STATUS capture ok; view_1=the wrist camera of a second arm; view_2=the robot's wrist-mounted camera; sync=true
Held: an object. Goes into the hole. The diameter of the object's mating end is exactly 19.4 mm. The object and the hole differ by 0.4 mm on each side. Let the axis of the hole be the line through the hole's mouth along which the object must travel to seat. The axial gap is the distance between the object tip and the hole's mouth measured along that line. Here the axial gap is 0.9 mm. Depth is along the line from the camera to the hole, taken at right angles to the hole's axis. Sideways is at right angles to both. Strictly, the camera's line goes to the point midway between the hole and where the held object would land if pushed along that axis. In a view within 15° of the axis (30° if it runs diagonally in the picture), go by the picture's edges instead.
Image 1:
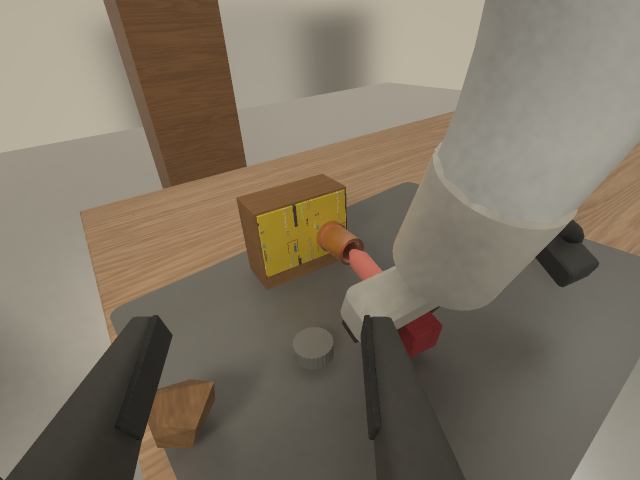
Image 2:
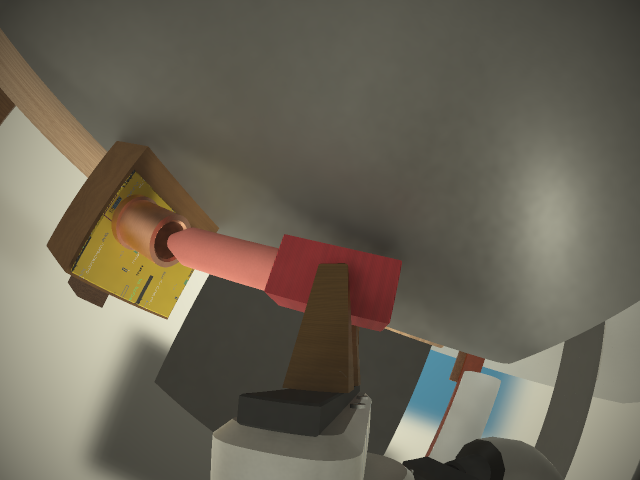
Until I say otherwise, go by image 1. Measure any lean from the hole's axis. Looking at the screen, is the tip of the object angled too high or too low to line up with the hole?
Too high
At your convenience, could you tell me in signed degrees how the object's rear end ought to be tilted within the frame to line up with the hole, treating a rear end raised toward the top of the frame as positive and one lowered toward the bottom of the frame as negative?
+11°
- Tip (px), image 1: [352, 252]
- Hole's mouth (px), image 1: [352, 251]
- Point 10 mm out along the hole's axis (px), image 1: [358, 256]
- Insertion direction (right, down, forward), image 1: [-0.52, -0.42, 0.75]
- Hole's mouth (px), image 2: [171, 241]
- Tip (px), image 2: [172, 241]
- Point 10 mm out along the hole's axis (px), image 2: [183, 247]
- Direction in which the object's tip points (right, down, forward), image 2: [-0.96, -0.22, 0.17]
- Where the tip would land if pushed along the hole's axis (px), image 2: [171, 241]
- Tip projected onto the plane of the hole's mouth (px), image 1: [352, 251]
